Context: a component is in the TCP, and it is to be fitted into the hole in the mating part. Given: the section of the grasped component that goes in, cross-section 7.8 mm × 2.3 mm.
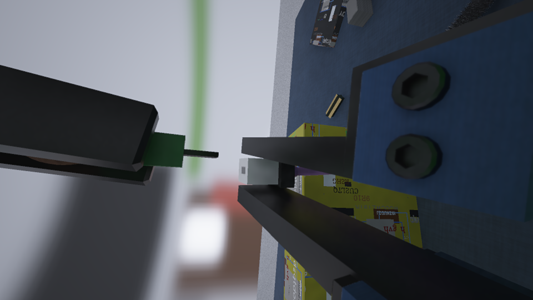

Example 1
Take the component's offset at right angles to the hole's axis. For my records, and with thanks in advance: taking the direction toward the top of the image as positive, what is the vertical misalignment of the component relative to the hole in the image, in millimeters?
+6.8 mm

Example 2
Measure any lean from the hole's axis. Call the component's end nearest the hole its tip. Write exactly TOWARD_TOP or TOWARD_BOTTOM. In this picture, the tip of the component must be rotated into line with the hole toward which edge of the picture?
TOWARD_TOP
